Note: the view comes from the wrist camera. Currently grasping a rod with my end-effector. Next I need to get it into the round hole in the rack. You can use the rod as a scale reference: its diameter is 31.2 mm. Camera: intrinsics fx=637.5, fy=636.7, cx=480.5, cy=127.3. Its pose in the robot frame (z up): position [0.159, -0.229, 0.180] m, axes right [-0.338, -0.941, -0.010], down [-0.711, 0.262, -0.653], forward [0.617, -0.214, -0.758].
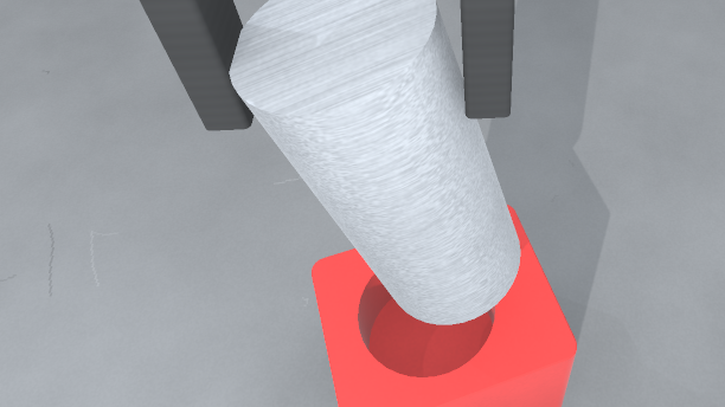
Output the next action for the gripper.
Tilt the rod's top 11.9° right, pivoting on its lower end. Shift the rod 7 mm left and 6 mm closer to the camera. Then guide it straight in.

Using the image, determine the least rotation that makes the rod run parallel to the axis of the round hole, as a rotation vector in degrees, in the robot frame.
[12, -3, 0]

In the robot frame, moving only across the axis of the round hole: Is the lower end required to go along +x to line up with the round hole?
no

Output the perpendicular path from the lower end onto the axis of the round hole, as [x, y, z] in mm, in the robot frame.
[-4.1, 8.2, 0.0]

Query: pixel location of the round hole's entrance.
(426, 308)

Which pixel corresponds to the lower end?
(452, 258)

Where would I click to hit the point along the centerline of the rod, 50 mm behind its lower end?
(378, 119)

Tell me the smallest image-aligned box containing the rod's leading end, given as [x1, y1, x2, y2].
[387, 199, 520, 324]

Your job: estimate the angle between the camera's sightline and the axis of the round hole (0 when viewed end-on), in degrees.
25.4°

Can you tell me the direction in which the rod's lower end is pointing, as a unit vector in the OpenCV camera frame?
[0.21, 0.62, 0.76]

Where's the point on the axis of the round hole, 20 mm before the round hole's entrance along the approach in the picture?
(419, 266)

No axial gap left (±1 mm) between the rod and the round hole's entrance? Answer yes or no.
no

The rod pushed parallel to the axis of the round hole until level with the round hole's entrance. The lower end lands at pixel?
(454, 282)

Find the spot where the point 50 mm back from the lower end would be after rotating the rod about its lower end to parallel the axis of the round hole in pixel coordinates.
(439, 109)
